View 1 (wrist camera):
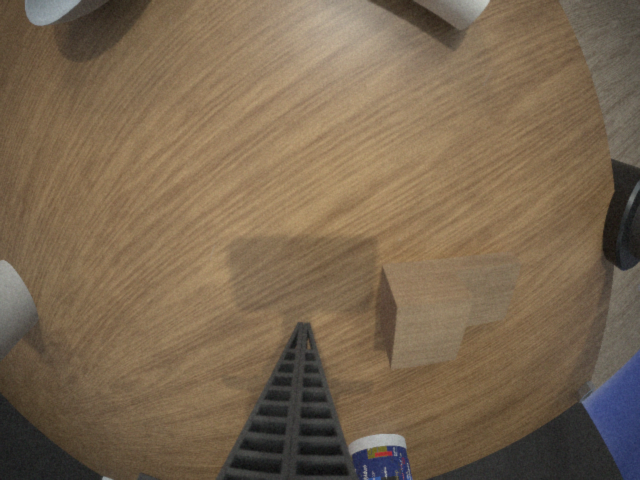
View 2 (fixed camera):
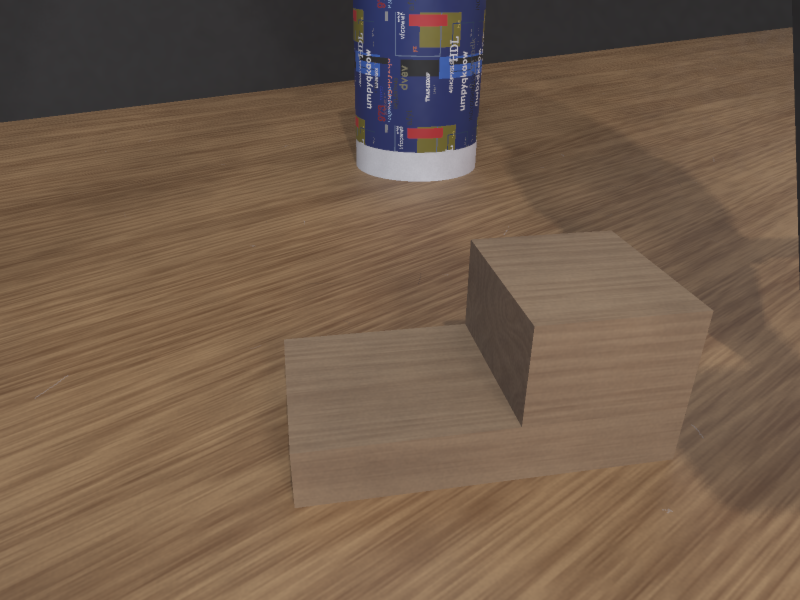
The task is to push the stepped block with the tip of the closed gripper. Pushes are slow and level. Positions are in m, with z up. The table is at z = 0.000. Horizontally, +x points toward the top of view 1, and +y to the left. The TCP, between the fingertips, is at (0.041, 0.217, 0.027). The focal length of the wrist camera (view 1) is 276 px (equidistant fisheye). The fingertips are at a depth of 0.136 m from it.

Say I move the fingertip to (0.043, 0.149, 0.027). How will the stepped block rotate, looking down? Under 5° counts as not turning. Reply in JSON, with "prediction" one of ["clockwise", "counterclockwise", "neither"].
{"prediction": "neither"}
